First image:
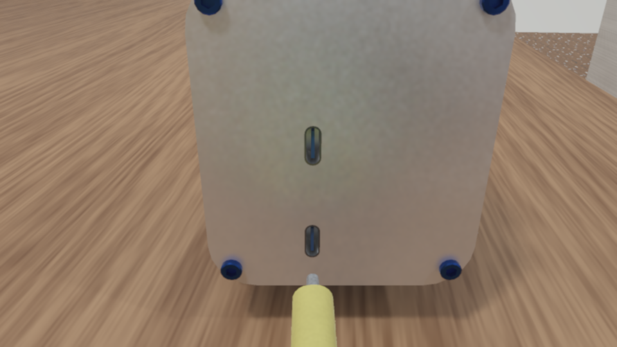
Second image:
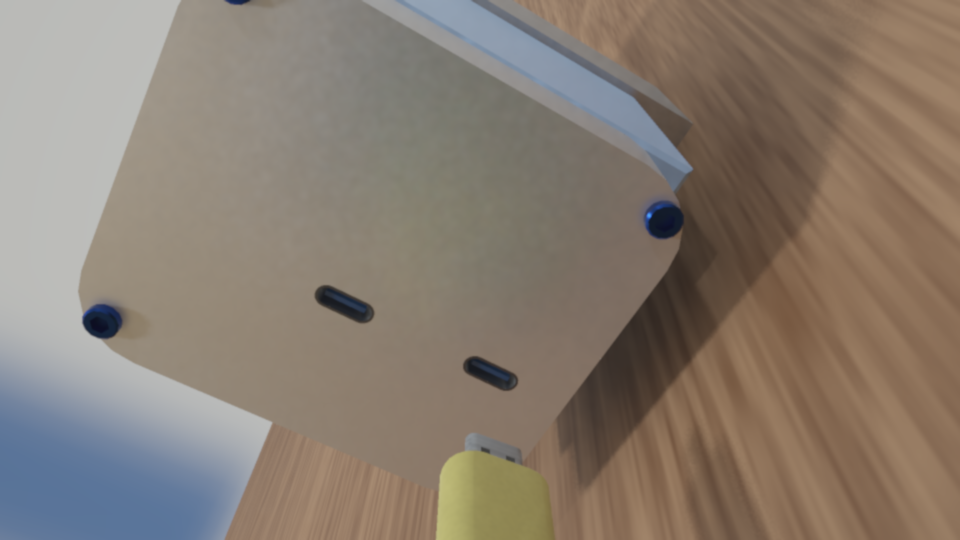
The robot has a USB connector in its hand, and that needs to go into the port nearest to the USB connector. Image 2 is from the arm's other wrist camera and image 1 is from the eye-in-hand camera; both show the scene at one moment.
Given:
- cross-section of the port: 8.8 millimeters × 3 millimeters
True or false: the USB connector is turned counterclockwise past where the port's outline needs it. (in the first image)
True

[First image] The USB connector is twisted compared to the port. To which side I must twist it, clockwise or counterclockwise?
Clockwise
